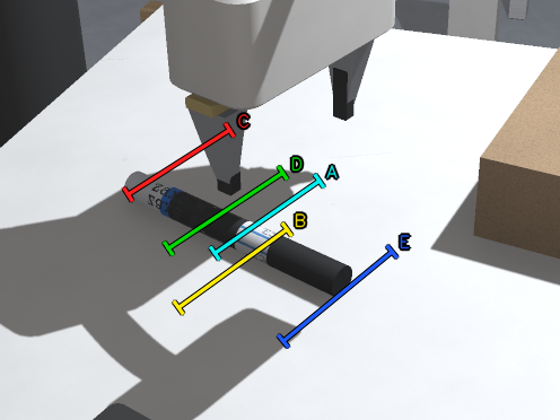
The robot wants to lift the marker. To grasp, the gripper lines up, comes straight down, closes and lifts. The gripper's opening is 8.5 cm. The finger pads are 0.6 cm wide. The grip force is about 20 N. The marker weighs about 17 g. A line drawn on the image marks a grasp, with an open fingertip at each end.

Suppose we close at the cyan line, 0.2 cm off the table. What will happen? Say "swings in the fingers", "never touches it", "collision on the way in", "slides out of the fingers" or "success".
success
